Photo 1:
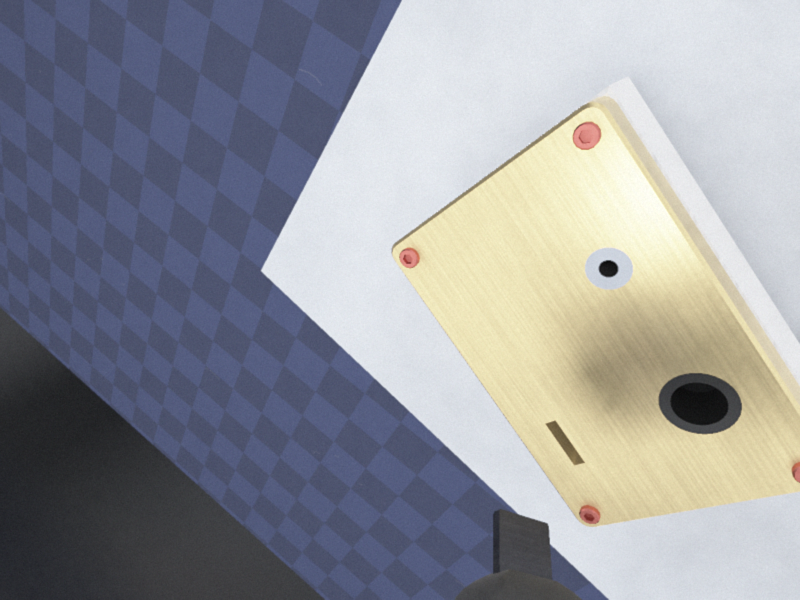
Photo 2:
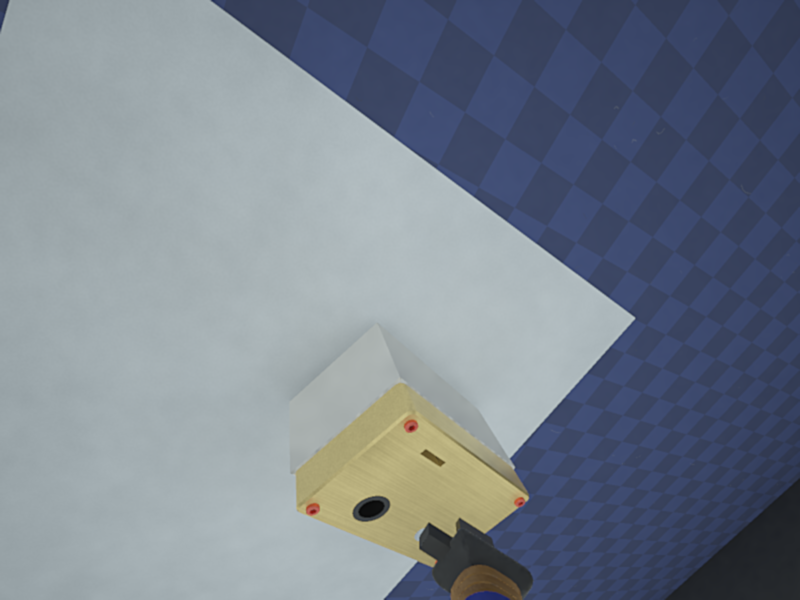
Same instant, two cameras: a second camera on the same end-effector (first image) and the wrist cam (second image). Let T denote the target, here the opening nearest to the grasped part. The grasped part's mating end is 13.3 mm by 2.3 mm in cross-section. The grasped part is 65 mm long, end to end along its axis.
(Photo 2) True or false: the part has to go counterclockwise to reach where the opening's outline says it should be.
False.
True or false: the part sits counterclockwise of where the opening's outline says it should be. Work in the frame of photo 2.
True.
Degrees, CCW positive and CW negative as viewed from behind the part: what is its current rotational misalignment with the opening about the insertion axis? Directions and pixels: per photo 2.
16°
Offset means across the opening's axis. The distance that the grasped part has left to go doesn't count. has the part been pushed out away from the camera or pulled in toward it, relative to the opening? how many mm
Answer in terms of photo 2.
pushed out away from the camera, 2.6 mm
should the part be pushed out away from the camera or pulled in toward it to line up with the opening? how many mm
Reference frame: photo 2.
pulled in toward the camera, 2.6 mm
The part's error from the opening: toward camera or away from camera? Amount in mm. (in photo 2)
Away from camera, 2.6 mm.
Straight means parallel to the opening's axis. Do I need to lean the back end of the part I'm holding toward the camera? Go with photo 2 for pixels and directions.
No.
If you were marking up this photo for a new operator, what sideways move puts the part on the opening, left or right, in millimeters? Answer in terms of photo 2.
Left, 3.3 mm
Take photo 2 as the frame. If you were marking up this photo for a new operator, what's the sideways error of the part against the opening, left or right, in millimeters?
Right, 3.3 mm
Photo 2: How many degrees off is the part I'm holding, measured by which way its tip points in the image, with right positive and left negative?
9°
